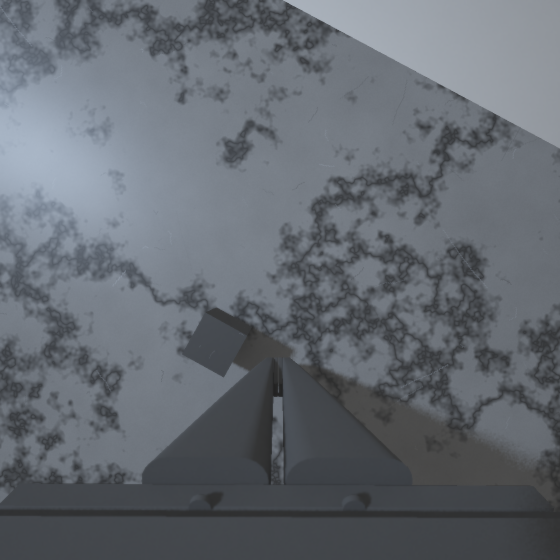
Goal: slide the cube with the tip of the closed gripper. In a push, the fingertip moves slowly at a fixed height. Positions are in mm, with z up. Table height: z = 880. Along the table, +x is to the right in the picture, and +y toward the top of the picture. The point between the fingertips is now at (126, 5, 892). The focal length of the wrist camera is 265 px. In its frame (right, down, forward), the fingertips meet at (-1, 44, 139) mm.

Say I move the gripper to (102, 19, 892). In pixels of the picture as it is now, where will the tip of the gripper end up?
(231, 335)

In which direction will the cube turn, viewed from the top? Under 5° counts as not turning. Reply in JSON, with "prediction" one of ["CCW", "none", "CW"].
{"prediction": "CCW"}
